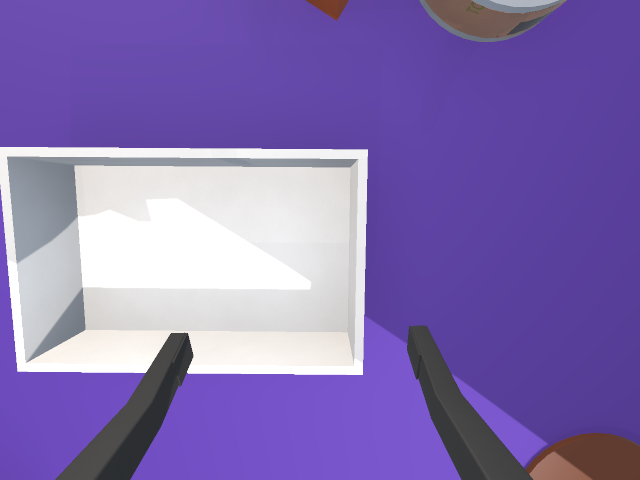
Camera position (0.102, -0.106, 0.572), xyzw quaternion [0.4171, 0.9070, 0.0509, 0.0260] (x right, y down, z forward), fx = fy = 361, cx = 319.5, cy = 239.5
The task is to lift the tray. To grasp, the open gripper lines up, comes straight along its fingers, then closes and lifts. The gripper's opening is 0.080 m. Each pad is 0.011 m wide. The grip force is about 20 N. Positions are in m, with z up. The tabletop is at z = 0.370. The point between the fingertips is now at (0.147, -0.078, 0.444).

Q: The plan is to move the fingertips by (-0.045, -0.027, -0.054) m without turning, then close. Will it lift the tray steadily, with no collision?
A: Yes

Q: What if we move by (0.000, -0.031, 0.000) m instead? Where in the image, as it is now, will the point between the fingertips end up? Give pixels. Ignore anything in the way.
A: (233, 287)

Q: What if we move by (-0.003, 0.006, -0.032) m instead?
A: (317, 317)
